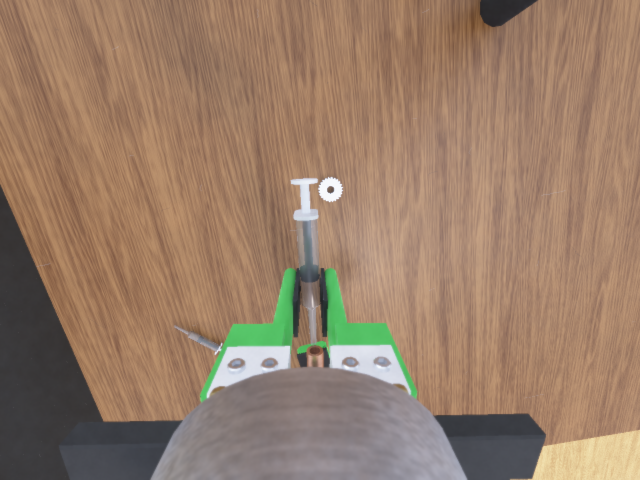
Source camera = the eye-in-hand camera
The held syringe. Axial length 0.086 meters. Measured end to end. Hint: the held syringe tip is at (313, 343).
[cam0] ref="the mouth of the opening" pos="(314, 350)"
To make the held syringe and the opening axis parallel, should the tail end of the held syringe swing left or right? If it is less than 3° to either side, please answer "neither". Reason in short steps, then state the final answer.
Tip at (313, 343)
50 mm back along its center line: (308, 255)
If it were straight, that would be at (310, 255)
The difference has a component of 2.2 px left
At about 2.07 px/mm, that's 2.2 / 2.07 = 1.1 mm
Its tail end leans asin(1.1 / 50) = 1° that way, so its tip points right
Final answer: neither
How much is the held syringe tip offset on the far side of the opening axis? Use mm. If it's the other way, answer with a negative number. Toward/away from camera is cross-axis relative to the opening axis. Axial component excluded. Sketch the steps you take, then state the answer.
Tip at (313, 343), opening at (314, 350)
Gap along the axis ≈ 0.2 mm
Pushed straight in, it lands at (313, 343)
Its miss has a component of 7.3 px farther from the camera
Scale that way ≈ 1.25 px/mm
Offset = 7.3 / 1.25 = 5.8 mm
Final answer: 5.8
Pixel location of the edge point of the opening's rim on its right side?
(320, 350)
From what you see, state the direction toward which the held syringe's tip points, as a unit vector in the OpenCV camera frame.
[0.04, 0.96, 0.28]
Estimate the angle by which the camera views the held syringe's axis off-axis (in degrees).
53°
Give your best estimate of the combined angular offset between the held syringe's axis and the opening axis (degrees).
1°
